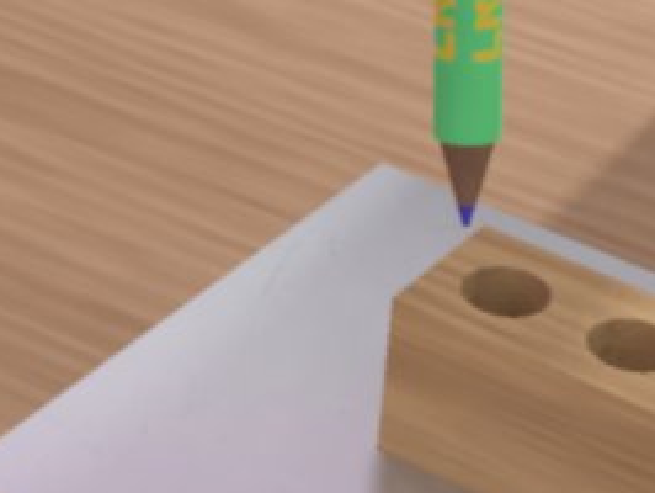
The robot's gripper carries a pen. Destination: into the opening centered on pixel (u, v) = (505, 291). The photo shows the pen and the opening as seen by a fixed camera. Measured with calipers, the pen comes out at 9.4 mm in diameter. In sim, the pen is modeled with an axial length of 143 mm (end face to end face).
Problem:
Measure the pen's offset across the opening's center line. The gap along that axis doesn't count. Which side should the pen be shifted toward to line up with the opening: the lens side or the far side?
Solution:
the far side
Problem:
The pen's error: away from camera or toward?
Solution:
Toward the camera.
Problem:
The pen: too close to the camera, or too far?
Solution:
Too close
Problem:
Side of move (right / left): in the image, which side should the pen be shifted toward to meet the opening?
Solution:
Right
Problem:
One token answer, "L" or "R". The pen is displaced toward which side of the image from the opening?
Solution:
L
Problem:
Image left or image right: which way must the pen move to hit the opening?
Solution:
Image right
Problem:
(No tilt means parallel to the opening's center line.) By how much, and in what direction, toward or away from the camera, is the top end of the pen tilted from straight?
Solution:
14° away from the camera
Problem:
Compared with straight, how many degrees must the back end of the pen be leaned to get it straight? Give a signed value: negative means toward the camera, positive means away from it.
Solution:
-14°
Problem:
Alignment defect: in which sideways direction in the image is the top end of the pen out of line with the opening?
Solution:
Left
